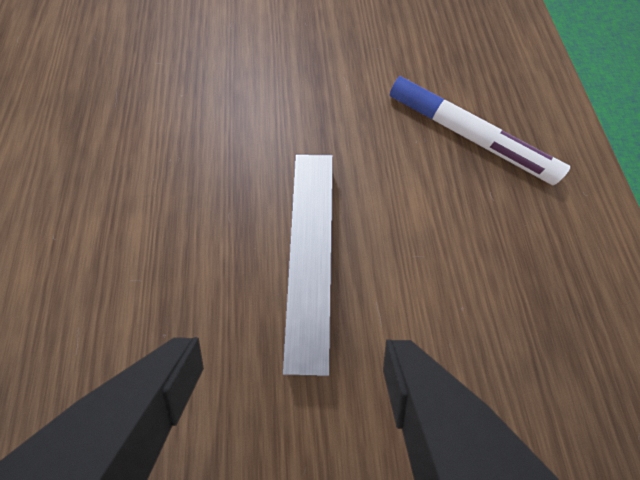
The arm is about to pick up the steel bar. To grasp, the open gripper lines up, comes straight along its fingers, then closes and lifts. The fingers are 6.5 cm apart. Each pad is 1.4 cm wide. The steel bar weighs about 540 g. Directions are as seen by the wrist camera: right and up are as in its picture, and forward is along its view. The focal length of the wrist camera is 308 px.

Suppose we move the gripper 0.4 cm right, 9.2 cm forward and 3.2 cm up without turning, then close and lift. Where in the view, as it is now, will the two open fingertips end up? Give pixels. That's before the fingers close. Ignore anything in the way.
[261, 253] and [360, 254]

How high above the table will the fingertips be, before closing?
1.1 cm

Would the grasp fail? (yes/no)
no
